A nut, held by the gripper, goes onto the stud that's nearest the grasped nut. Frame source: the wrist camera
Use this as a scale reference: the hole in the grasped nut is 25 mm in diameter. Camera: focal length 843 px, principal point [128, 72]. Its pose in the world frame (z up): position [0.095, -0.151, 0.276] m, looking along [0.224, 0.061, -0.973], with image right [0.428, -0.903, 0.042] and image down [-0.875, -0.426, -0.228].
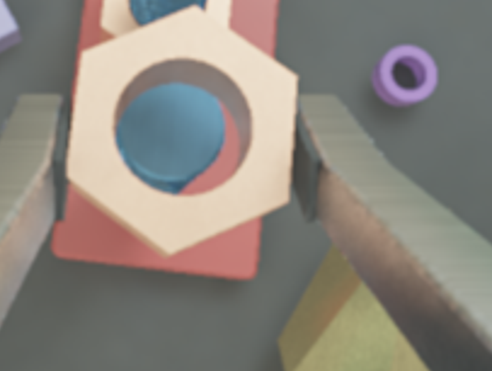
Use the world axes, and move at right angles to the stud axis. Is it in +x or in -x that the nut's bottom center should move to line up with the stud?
+x
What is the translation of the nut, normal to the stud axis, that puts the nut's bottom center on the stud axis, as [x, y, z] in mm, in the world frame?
[4.8, 2.4, 0.0]
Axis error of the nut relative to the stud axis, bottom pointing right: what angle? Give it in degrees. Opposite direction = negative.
2
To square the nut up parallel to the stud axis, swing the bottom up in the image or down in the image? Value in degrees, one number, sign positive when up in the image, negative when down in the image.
1
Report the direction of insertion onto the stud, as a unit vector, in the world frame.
[0.00, 0.00, -1.00]
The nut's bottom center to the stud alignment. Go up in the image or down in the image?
Up
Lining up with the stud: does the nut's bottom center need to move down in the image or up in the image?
Up
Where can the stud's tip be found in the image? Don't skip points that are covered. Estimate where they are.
[171, 125]
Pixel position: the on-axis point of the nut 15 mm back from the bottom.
[181, 131]
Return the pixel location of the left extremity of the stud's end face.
[120, 125]
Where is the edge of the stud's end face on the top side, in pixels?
[171, 75]
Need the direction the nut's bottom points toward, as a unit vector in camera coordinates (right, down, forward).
[0.00, 0.25, 0.97]
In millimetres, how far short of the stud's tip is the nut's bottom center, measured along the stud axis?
Can't tell exactly from nearly end-on: roughly 0 to 15 mm. A look from the side would help.
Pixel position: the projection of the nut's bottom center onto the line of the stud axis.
[175, 118]
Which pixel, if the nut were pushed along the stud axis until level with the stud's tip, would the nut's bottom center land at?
[172, 150]
